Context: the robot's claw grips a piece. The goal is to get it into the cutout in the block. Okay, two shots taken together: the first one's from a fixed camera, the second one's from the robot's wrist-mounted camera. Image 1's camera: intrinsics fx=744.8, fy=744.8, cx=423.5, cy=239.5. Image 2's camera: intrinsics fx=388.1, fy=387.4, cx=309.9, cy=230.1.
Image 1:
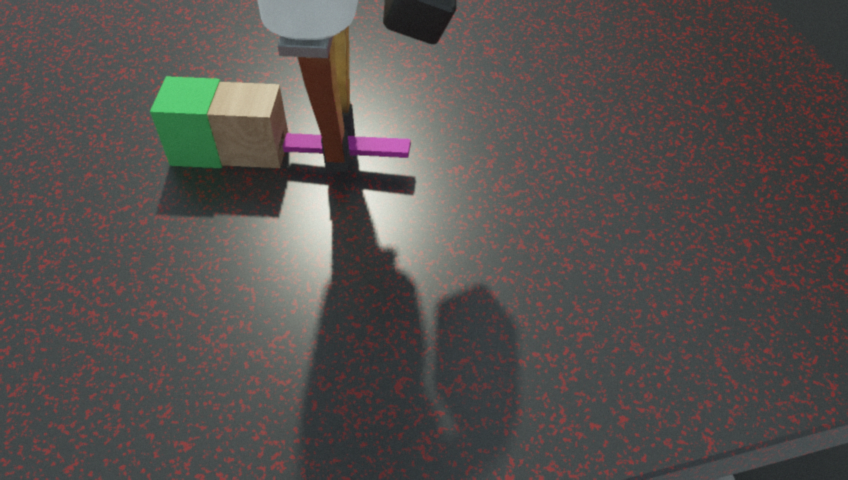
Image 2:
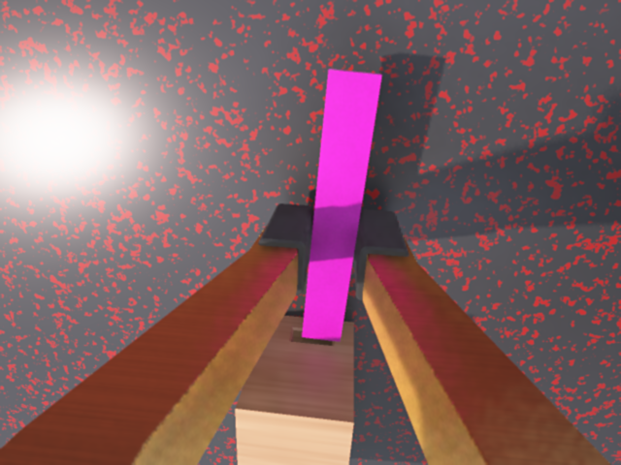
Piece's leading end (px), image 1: [285, 142]
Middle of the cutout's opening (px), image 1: [282, 141]
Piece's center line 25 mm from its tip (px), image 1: [327, 144]
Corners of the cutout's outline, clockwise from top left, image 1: [283, 131], [284, 138], [280, 152], [279, 145]
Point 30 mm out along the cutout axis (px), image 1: [332, 144]
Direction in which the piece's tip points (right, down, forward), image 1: [-0.99, -0.06, 0.11]
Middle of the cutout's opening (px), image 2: [312, 336]
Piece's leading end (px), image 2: [321, 334]
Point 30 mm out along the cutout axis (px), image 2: [317, 249]
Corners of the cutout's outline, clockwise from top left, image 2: [293, 328], [333, 332], [332, 344], [291, 340]
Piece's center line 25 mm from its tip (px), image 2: [330, 262]
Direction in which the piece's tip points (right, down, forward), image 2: [-0.09, 0.89, 0.44]
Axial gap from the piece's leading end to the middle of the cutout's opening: 0.003 m
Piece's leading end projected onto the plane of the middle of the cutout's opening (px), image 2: [320, 342]
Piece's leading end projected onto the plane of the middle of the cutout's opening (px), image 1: [280, 142]
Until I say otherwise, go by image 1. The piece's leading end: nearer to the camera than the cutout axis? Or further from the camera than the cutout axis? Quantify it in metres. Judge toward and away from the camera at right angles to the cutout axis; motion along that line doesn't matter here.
0.004 m nearer
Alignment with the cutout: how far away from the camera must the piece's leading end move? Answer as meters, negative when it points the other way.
0.004
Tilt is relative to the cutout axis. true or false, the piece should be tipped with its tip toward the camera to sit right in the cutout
true
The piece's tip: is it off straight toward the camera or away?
Away, by 4°.
